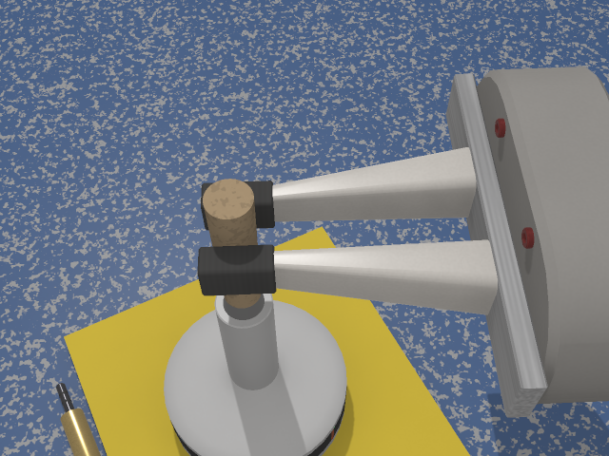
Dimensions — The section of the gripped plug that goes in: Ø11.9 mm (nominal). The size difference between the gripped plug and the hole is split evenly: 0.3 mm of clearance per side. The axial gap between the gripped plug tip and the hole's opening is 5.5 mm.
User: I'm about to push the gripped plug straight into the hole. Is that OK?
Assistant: Yes. It's lined up and straight, so slide it straight in.

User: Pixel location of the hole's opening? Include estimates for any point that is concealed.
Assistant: [243, 301]

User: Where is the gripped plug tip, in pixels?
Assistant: [242, 291]

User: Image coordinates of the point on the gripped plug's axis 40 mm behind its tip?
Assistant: [230, 211]

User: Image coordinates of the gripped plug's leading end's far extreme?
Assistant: [240, 276]

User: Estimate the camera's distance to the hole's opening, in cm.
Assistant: 22.9 cm

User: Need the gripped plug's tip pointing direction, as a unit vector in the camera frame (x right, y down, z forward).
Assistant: [0.01, 0.58, 0.82]

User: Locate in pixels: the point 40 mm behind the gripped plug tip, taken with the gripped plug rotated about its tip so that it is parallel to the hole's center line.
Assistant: [230, 211]

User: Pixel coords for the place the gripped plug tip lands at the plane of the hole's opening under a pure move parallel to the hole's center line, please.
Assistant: [243, 301]
